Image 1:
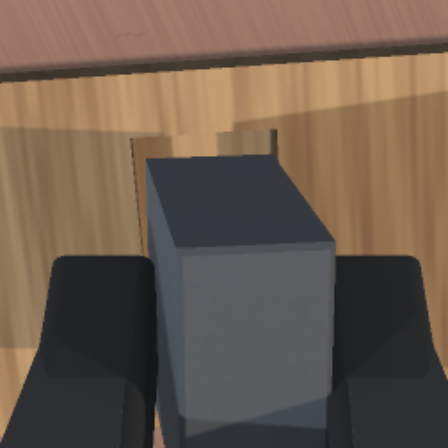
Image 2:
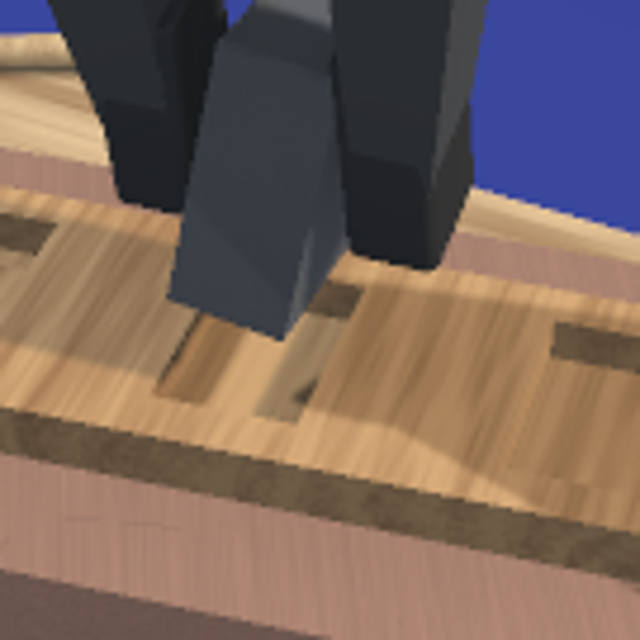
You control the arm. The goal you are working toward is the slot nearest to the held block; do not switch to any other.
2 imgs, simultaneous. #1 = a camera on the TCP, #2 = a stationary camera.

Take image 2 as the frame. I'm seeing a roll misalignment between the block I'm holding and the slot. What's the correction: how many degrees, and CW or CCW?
4° CCW
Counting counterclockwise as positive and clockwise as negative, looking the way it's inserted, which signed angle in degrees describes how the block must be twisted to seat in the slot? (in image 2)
4°
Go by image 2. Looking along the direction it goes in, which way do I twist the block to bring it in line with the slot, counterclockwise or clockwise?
Twist it 4° counterclockwise.
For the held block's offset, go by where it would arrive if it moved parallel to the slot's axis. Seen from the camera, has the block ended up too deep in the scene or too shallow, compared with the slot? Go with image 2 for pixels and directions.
Too deep
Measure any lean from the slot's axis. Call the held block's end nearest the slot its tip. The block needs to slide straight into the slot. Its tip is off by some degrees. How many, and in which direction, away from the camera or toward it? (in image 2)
2 degrees, away from the camera.
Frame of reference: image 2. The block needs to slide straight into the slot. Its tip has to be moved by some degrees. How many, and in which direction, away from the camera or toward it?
2 degrees, toward the camera.
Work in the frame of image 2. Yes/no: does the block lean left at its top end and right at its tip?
no
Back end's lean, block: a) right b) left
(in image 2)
a
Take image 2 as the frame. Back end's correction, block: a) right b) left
b
